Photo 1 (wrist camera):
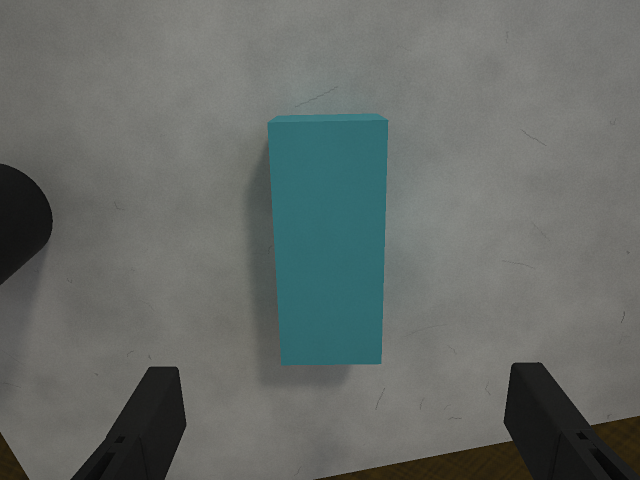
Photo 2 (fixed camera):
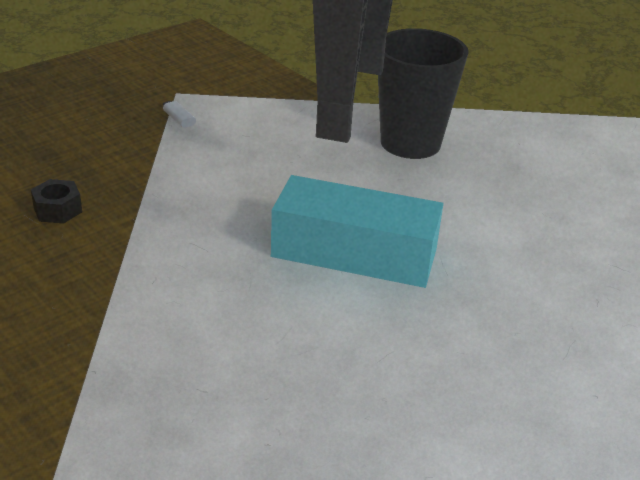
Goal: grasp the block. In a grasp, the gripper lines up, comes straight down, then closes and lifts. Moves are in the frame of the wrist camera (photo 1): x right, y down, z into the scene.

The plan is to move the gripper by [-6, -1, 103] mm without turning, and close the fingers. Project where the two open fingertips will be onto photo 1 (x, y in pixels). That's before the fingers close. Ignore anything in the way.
[234, 323] and [409, 321]

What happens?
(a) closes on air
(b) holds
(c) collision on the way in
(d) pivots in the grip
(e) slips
b

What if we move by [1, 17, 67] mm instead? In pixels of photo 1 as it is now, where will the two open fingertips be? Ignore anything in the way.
[232, 381] and [441, 379]

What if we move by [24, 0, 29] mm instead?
[278, 367] and [540, 364]

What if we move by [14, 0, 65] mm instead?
[263, 342] and [475, 340]

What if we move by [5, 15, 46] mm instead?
[234, 394] and [469, 391]

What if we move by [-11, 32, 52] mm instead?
[194, 432] and [422, 430]

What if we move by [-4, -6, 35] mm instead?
[201, 344] and [453, 341]

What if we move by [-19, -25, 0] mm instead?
[114, 307] and [437, 302]
